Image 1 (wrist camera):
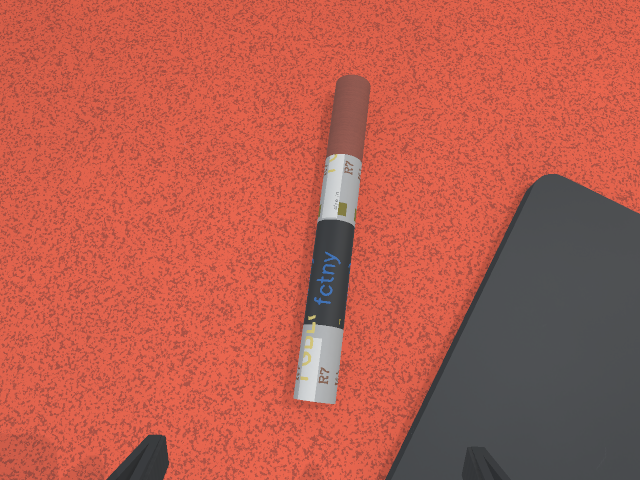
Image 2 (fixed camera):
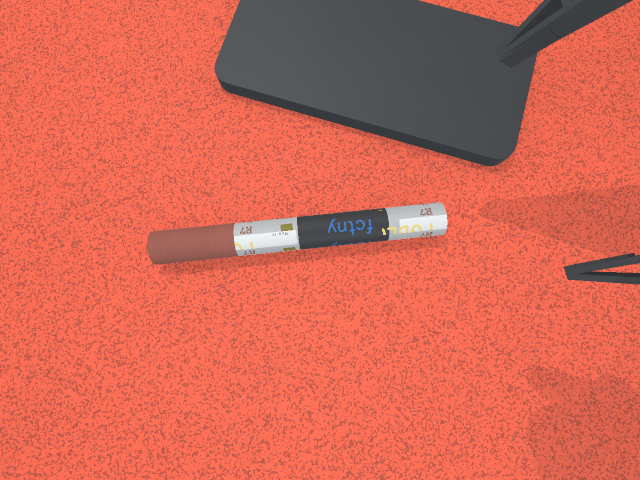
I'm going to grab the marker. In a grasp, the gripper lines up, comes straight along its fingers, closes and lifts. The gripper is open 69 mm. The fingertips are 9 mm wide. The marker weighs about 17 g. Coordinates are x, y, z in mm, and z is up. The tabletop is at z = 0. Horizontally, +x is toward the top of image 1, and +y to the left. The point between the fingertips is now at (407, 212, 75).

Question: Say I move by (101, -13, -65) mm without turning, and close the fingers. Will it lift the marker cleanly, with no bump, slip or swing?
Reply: Yes

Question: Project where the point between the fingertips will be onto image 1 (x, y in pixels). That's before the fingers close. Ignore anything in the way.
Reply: (347, 177)

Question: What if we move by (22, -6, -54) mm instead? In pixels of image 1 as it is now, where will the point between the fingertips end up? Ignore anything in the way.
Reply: (332, 365)

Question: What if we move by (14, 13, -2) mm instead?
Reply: (261, 389)

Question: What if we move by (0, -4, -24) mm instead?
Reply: (331, 443)

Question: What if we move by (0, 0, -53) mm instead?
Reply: (316, 432)

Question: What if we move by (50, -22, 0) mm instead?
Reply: (400, 247)
